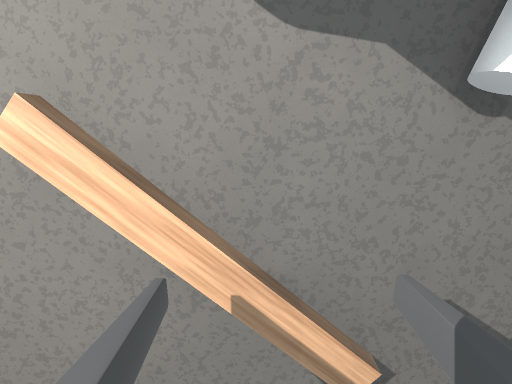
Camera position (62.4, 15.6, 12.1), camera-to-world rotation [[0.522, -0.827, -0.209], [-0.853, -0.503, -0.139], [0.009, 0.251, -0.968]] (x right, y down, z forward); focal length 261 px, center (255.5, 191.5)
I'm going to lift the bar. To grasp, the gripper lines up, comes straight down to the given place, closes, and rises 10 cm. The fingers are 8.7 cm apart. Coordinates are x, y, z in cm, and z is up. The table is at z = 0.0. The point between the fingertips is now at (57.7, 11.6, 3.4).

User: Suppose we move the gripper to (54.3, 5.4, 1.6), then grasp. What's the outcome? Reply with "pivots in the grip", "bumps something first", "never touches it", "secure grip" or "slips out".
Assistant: never touches it
